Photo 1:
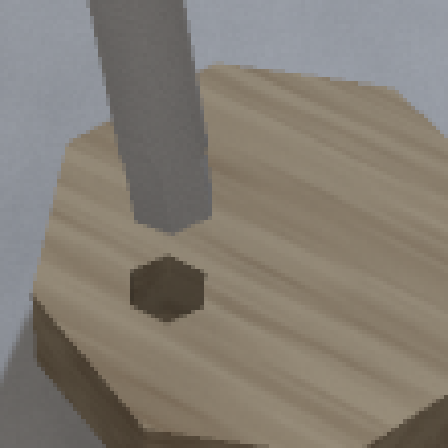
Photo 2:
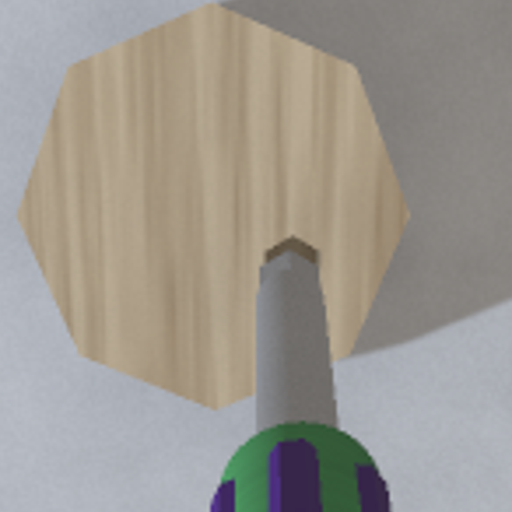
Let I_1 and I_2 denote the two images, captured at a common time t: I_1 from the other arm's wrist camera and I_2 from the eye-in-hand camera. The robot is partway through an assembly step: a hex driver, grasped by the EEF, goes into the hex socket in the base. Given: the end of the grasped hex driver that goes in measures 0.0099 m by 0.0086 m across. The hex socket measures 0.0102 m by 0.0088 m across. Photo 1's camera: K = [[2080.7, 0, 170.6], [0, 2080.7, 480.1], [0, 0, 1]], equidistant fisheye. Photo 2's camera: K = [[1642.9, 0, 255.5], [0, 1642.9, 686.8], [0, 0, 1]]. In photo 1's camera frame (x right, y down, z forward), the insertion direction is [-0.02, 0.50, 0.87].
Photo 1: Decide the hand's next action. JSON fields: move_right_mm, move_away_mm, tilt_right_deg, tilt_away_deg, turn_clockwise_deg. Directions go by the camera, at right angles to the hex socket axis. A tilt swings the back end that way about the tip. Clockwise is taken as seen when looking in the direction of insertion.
{"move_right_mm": -0.5, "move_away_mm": -0.9, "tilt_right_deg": 8, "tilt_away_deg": -5, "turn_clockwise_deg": 0}
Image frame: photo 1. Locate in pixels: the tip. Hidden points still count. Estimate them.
(174, 206)
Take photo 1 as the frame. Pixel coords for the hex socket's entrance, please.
(167, 288)
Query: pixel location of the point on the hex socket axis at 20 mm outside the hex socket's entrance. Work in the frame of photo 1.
(170, 185)
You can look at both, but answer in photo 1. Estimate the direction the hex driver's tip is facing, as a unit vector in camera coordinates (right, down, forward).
[0.12, 0.58, 0.81]
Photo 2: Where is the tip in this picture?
(289, 281)
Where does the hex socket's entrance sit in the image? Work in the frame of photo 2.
(292, 268)
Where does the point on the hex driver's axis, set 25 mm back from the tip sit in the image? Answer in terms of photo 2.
(292, 339)
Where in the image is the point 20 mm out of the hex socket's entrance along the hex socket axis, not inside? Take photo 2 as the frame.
(296, 286)
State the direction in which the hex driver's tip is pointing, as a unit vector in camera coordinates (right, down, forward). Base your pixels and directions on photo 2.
[0.00, -0.52, 0.85]
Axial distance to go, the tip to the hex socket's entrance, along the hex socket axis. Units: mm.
14.9 mm
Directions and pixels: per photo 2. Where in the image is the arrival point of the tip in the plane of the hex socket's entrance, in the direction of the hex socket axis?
(286, 268)
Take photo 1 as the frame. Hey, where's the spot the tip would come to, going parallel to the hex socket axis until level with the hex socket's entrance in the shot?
(171, 282)
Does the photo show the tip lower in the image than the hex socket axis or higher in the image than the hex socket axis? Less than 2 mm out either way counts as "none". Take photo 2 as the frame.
none
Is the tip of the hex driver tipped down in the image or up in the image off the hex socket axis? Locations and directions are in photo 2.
Up
